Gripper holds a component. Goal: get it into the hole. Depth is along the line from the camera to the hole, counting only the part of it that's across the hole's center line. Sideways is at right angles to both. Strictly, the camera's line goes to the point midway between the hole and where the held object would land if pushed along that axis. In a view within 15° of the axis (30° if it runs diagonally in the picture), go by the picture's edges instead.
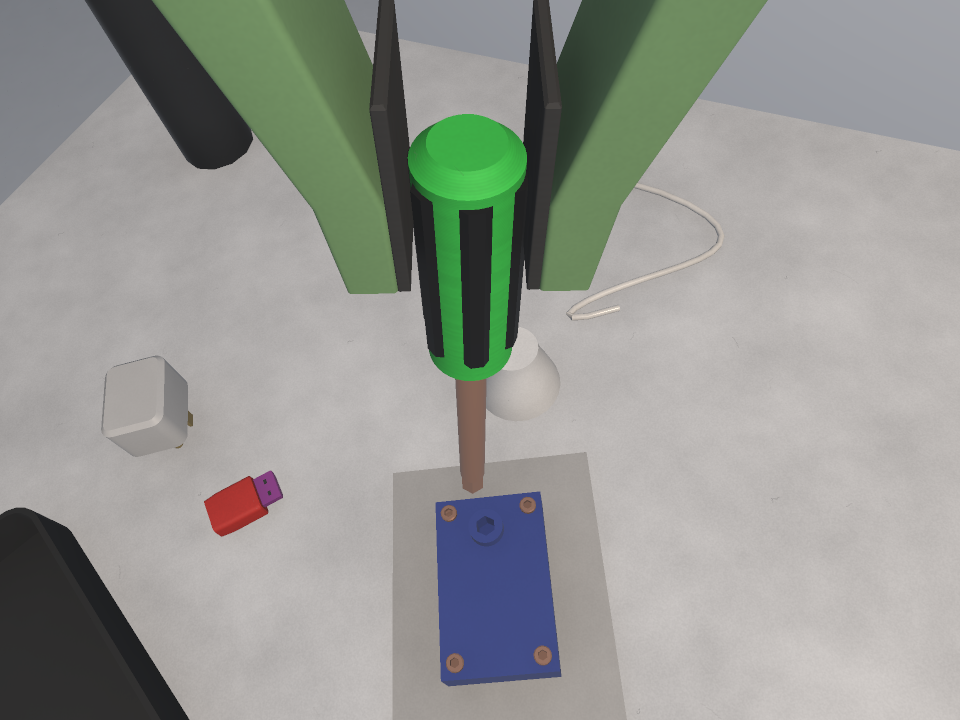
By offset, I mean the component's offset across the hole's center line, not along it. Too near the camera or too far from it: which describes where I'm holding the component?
Too near the camera.
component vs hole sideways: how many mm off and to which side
1.3 mm, right
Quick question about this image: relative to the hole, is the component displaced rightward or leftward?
It's displaced rightward.
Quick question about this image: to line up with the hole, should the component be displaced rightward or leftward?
It should be displaced leftward.
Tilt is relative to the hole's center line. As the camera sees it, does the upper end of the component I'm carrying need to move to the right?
No
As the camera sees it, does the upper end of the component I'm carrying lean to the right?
Yes
